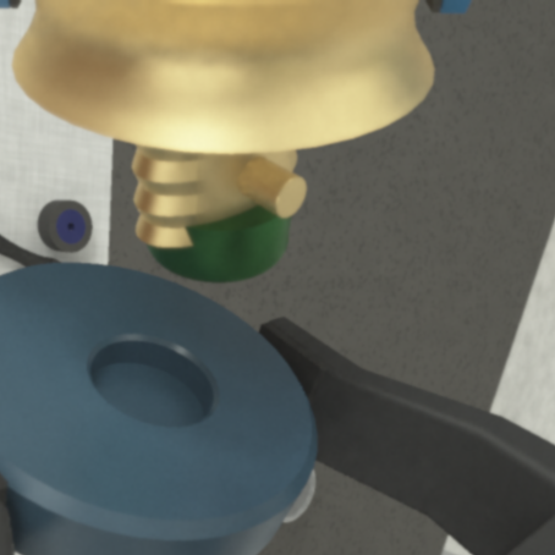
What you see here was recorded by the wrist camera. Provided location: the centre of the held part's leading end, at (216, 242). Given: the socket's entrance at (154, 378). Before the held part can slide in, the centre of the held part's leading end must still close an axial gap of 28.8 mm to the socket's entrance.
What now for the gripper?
Swing the held part's back end 17° right and 8° to the far side, pivoting on its tip. Shift the held part 1.8 mm left and 3.9 mm to the near side. Then push it straight in.

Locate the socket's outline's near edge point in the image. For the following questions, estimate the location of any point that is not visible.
(139, 417)

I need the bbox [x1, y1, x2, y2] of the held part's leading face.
[149, 206, 283, 282]

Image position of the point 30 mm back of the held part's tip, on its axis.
(222, 57)

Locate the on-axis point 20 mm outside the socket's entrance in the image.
(186, 292)

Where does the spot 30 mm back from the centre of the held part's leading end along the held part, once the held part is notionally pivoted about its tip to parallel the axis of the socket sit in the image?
(285, 63)

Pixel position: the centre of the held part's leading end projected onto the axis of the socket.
(202, 248)

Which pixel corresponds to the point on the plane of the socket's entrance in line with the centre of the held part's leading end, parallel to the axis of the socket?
(167, 369)
